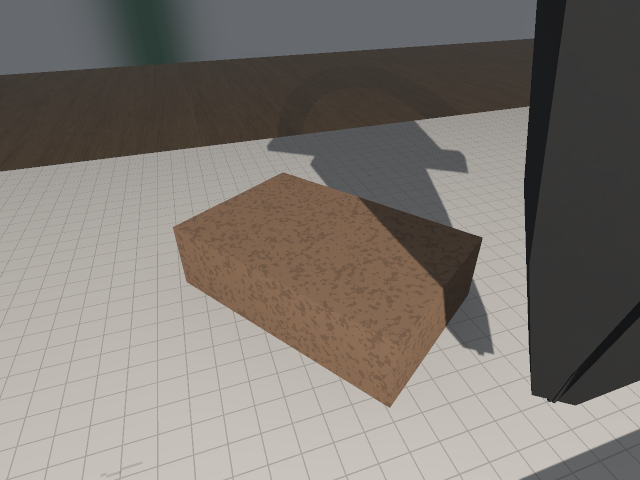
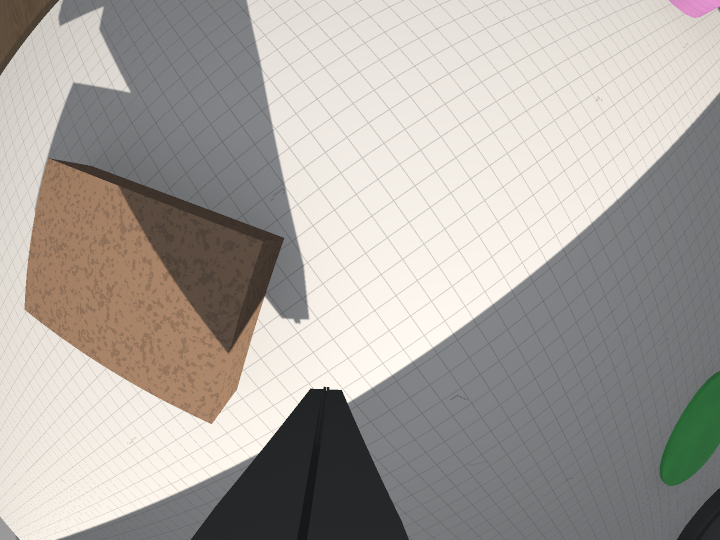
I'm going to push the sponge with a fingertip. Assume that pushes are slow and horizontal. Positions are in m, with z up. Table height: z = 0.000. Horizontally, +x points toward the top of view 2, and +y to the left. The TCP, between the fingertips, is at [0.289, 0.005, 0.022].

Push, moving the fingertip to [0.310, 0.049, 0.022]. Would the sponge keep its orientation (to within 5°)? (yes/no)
yes

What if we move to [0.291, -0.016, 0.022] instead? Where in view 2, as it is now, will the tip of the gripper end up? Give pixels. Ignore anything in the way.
[387, 397]

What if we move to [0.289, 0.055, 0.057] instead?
[148, 445]

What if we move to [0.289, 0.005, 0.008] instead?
[330, 386]

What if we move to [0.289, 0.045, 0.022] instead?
[218, 397]

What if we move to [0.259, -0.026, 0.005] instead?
[406, 442]
